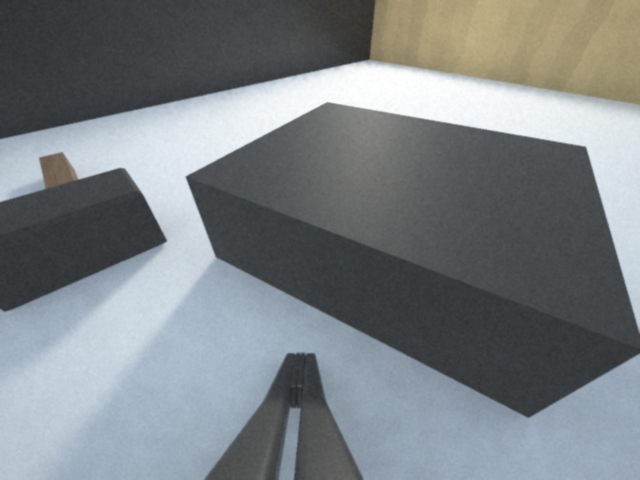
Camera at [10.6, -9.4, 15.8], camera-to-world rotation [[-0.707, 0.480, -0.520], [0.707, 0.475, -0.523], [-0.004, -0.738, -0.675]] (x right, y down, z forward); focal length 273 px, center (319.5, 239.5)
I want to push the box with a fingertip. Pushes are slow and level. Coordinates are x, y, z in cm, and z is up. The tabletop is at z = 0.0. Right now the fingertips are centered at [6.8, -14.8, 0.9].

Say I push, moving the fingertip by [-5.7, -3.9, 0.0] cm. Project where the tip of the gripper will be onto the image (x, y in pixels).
[322, 267]

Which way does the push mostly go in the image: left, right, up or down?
up

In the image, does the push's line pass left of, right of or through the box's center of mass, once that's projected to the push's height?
Left of it

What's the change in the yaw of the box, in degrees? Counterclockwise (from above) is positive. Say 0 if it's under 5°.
-8

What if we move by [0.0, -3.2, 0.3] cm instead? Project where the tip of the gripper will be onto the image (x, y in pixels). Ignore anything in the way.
[264, 320]

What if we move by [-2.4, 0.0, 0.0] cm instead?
[331, 331]

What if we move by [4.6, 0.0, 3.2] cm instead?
[206, 411]
